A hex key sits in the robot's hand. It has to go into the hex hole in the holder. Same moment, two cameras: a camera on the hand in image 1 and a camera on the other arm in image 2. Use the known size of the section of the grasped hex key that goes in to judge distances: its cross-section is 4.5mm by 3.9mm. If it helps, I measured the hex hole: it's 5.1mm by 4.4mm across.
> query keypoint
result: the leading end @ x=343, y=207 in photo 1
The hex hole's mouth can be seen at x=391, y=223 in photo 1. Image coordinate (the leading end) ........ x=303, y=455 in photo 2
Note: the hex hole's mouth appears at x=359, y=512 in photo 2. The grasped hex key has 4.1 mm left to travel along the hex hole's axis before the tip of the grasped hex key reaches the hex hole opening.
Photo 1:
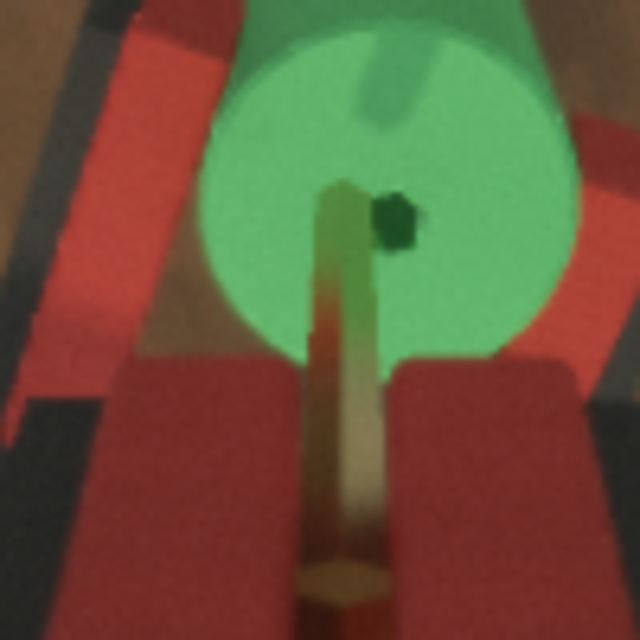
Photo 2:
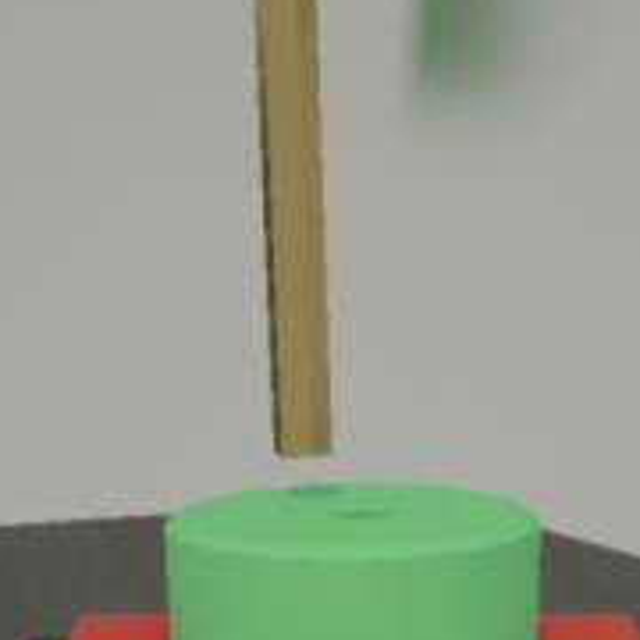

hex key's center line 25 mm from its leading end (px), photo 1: x=343, y=306
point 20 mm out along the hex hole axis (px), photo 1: x=397, y=316
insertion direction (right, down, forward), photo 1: [0.01, -0.34, 0.94]
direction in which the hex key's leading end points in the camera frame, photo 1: [0.01, -0.29, 0.96]
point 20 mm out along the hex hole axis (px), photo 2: x=356, y=229
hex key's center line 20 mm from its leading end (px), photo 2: x=292, y=171
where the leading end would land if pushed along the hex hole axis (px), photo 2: x=304, y=510
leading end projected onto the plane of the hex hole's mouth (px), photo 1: x=343, y=191

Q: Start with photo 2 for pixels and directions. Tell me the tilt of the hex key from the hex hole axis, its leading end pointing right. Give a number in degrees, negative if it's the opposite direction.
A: 1.0

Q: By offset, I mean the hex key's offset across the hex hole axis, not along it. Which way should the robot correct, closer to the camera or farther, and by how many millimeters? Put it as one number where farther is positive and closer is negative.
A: -1.2 mm

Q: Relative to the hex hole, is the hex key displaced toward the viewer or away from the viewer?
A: Away from the viewer

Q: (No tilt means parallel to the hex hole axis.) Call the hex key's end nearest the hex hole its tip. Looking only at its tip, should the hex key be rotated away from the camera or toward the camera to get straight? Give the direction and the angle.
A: Away from the camera, 3.2°

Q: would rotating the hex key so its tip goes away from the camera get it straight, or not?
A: yes

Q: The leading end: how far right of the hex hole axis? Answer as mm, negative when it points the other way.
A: -4.1

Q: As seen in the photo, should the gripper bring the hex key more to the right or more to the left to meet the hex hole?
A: It should bring it more to the right.
